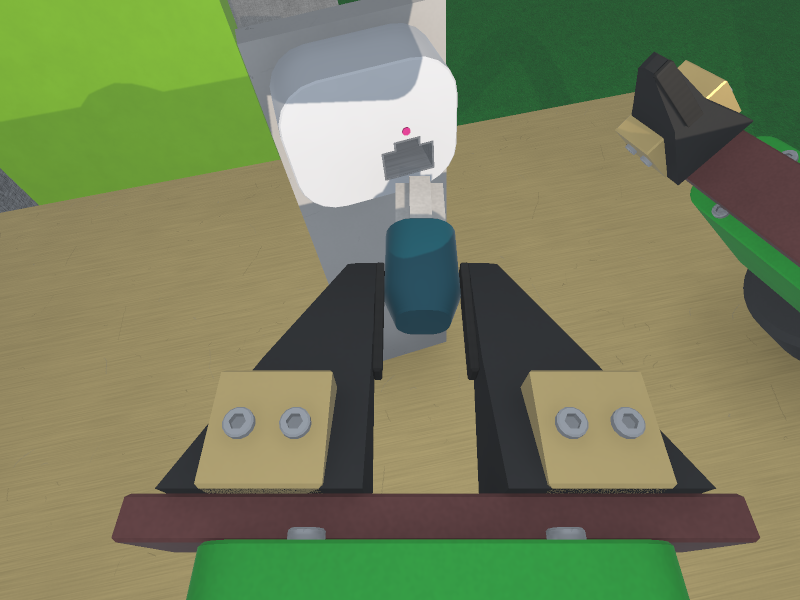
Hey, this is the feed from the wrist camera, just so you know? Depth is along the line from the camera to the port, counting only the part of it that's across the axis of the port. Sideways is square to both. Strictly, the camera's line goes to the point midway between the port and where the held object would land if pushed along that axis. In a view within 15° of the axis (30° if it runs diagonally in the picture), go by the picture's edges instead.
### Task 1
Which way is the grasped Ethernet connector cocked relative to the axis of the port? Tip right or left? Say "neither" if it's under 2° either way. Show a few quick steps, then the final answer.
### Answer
Tip at (418, 192)
30 mm back along its center line: (422, 290)
If it were straight, that would be at (461, 283)
The difference has a component of 38.4 px left
At about 4.68 px/mm, that's 38.4 / 4.68 = 8.2 mm
Its rear end leans asin(8.2 / 30) = 16° that way, so its tip points right
Answer: Right
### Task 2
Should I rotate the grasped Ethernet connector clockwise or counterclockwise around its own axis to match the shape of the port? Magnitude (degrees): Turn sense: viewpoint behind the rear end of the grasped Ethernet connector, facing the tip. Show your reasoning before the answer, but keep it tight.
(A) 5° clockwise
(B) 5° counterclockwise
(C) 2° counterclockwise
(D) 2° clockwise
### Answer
Across its tip, its midline runs from (395, 192) to (441, 192)
Matched to the port, that would run from (395, 194) to (441, 191)
So it's rolled about 5° clockwise
Answer: B
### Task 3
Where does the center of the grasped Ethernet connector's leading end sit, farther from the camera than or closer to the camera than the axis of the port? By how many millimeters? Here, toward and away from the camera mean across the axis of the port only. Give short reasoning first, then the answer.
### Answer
Tip at (418, 192), port at (408, 161)
Gap along the axis ≈ 6.4 mm
Pushed straight in, it lands at (411, 176)
Its miss has a component of 15.1 px farther from the camera
Scale that way ≈ 3.03 px/mm
Offset = 15.1 / 3.03 = 5.0 mm
Answer: Farther, 5.0 mm
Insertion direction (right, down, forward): [-0.28, -0.78, 0.56]
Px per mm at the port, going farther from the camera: 3.1
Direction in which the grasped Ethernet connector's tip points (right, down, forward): [0.00, -0.83, 0.55]
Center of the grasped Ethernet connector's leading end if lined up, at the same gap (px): (416, 176)
